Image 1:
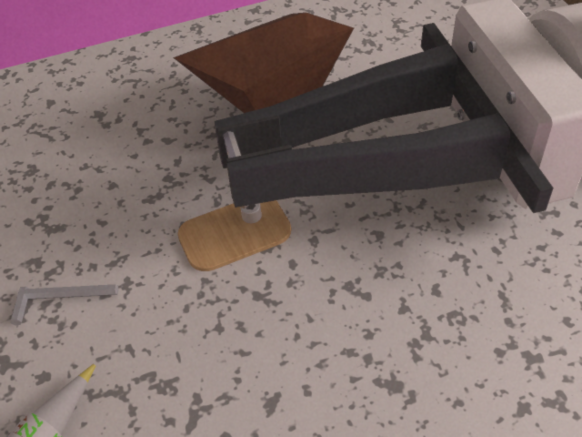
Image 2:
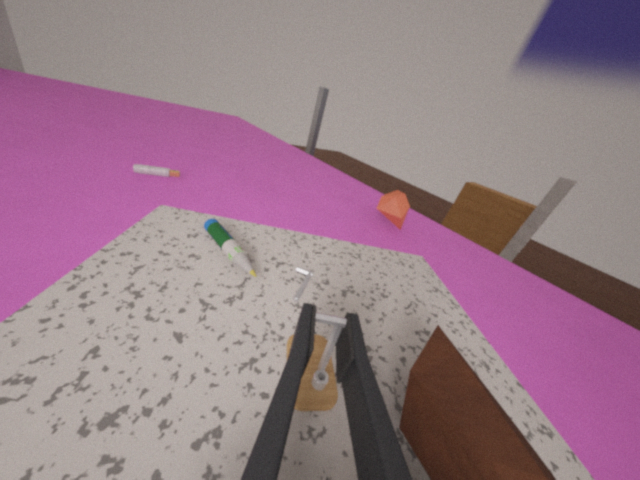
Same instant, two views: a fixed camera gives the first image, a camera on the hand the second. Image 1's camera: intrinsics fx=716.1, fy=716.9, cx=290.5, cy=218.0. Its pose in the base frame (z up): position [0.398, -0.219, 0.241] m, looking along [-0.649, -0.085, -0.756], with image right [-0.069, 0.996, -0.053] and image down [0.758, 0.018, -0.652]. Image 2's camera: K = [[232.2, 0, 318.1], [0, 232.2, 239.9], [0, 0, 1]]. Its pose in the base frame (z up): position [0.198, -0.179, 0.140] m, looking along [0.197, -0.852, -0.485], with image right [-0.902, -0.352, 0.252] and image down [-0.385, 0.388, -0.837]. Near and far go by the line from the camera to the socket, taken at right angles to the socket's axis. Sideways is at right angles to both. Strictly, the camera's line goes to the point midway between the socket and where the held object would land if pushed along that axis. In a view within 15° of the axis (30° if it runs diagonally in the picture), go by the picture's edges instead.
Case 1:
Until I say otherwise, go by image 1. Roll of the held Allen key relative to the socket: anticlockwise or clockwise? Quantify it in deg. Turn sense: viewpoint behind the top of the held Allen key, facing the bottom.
Unclear from this view: somewhere between 26° clockwise and 2° anticlockwise. A closer look or another angle would help.
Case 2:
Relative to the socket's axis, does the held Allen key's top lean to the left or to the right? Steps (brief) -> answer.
Bottom at [243, 204]
30 mm back along its center line: [233, 156]
If it were straight, that would be at [236, 154]
The difference has a component of 2.8 px to the left
At about 2.51 px/mm, that's 2.8 / 2.51 = 1.1 mm
Its top leans asin(1.1 / 30) = 2° that way, so its bottom points to the right
Answer: Left
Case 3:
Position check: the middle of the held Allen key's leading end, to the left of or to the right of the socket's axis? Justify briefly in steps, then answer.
Bottom at [243, 204], socket at [250, 205]
Gap along the axis ≈ 2.4 mm
Pushed straight in, it lands at [244, 208]
Its miss has a component of 6.3 px to the left
Scale that way ≈ 2.3 px/mm
Offset = 6.3 / 2.3 = 2.7 mm
Answer: Left
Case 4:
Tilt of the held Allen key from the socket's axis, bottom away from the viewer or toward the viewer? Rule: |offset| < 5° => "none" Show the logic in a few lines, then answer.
If it were straight, the held Allen key would be seen about 42° from end-on
It's seen about 42° from end-on
Its top leans 42 - 42 = 0°
Answer: none
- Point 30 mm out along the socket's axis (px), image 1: [243, 156]
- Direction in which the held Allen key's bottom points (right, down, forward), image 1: [0.09, 0.63, 0.77]
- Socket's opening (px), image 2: [321, 376]
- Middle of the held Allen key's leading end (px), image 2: [321, 368]
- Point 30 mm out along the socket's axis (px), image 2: [336, 344]
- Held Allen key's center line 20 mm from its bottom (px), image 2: [330, 346]
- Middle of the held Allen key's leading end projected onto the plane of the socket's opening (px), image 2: [320, 371]
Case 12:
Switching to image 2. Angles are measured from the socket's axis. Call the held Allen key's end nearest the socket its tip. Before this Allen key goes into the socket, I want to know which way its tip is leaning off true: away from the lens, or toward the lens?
Toward the lens
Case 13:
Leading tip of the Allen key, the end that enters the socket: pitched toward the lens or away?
Toward the lens
